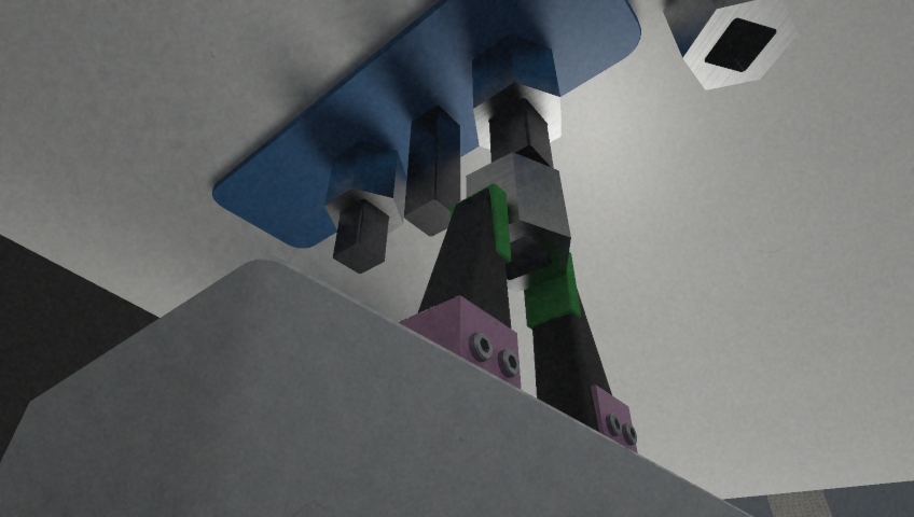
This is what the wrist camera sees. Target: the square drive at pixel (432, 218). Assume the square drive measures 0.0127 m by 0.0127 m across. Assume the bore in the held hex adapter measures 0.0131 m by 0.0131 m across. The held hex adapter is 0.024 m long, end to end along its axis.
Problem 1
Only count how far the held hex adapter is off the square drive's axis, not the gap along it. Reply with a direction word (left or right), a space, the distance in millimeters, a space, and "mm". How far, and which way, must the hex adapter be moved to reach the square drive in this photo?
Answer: left 23 mm
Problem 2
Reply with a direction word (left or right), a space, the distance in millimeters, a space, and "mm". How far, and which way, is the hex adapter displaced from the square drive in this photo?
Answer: right 23 mm
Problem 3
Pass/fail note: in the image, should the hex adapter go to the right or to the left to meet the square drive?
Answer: To the left
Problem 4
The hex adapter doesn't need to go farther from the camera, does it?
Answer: Yes, it does.
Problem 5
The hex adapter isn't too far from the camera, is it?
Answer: No, it isn't.
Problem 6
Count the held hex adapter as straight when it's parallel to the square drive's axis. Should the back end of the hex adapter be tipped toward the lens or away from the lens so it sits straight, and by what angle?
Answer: Away from the lens, 3°
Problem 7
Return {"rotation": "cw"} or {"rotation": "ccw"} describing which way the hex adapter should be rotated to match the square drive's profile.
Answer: {"rotation": "ccw"}
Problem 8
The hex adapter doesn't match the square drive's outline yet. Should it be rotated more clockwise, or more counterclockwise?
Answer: It should be rotated more counterclockwise.
